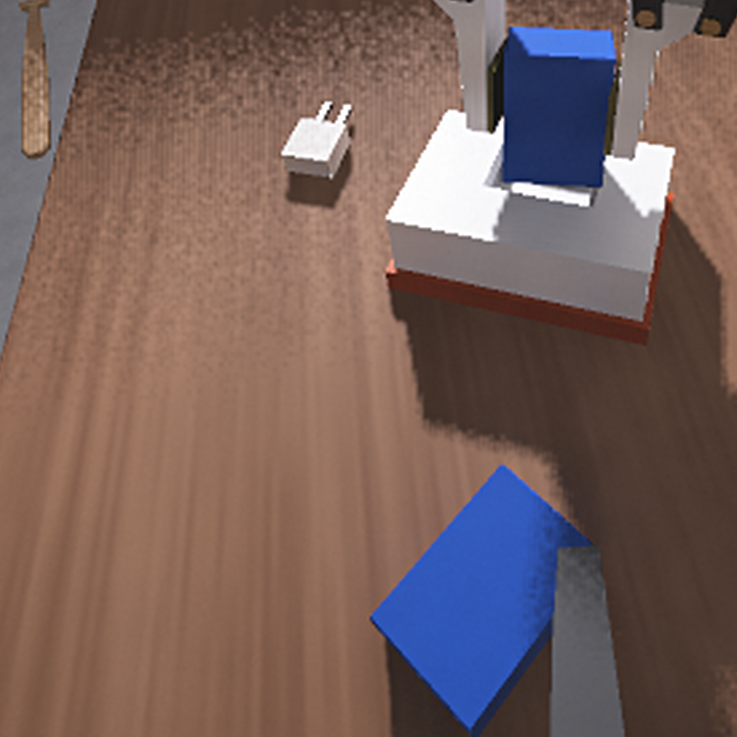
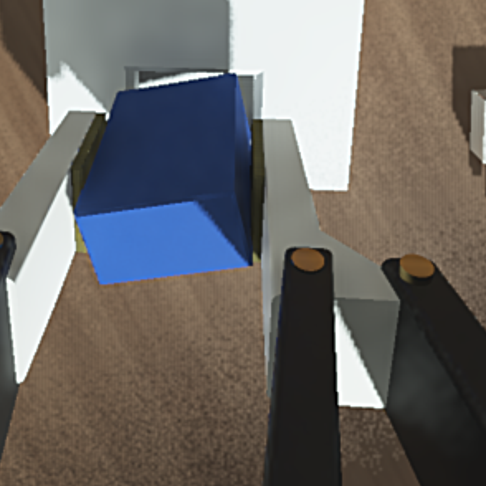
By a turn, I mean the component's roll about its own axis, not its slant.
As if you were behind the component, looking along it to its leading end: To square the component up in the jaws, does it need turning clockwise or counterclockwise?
clockwise
